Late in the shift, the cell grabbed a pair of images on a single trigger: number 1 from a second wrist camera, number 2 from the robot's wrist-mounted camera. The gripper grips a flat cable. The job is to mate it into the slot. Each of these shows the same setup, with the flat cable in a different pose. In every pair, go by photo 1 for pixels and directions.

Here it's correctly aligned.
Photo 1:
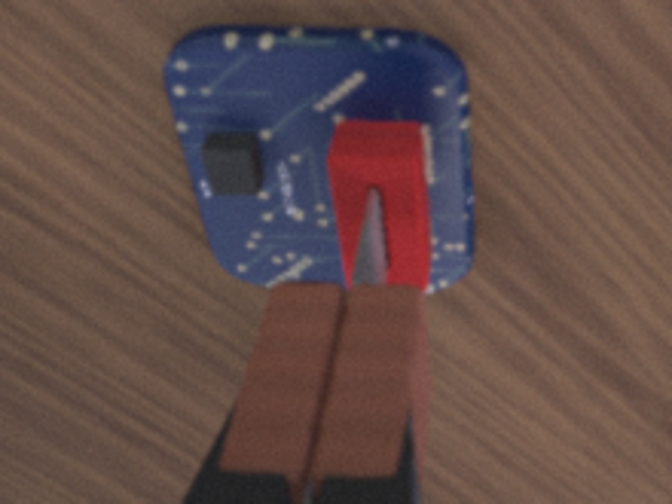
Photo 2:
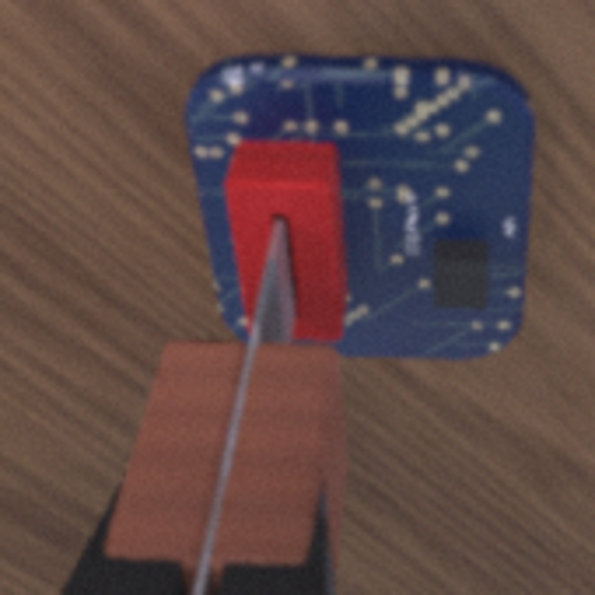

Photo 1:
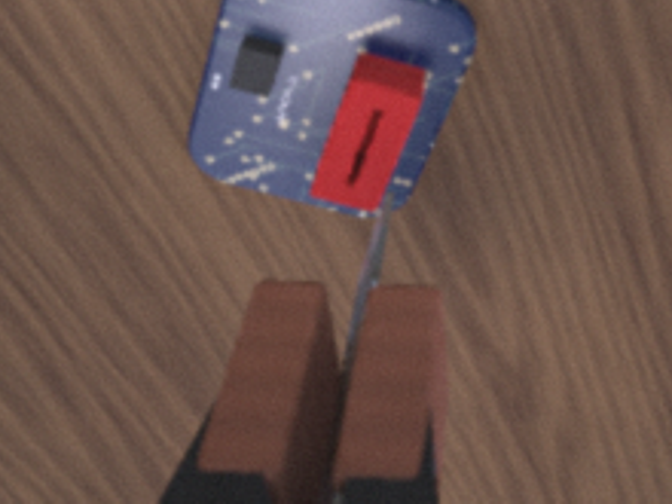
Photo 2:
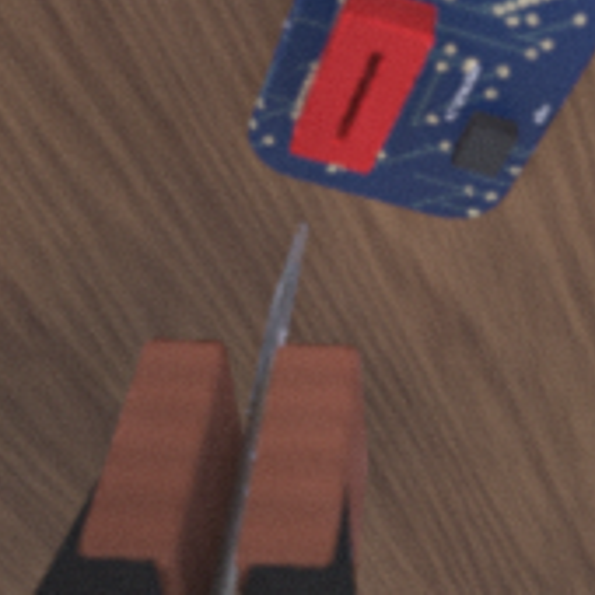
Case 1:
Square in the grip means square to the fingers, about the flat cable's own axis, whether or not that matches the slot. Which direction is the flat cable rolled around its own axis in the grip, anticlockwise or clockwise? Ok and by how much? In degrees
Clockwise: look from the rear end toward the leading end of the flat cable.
Clockwise, 17 degrees
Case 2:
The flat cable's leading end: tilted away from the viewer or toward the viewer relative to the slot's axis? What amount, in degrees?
Toward, 1 degree
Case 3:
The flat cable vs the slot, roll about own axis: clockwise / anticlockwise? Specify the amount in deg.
Anticlockwise, 3 degrees
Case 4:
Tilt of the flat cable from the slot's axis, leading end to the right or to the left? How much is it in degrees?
Left, 1 degree
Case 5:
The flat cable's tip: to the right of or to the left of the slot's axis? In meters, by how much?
Right, 0.004 m
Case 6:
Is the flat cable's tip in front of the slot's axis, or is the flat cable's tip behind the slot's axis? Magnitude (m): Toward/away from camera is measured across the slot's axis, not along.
In front, 0.007 m
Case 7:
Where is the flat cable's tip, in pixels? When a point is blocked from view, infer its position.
(376, 234)
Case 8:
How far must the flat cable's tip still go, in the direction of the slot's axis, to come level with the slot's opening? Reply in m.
0.016 m

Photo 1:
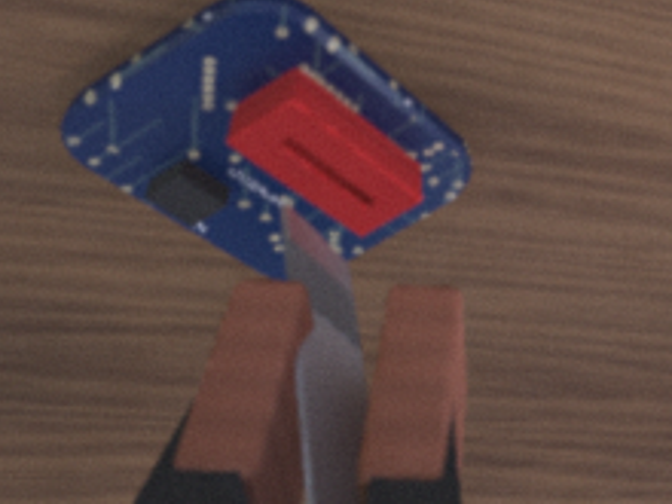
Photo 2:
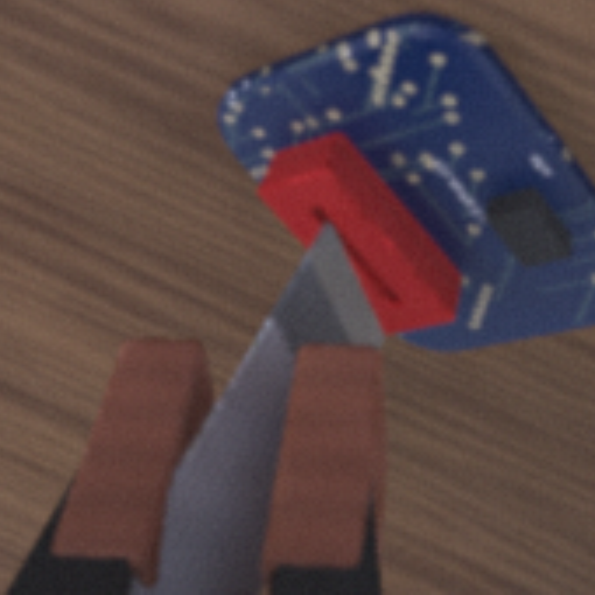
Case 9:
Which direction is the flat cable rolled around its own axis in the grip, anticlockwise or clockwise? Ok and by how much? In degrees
Anticlockwise, 21 degrees
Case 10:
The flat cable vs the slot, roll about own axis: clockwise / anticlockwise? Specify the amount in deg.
Clockwise, 13 degrees
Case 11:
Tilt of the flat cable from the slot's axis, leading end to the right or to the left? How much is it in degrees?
Left, 12 degrees
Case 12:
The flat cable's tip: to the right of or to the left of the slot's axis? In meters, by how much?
Left, 0.001 m
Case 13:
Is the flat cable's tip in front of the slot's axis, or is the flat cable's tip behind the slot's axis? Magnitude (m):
Behind, 0.004 m
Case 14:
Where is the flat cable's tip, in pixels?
(316, 236)
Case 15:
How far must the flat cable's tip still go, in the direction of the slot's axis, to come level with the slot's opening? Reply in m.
0.005 m
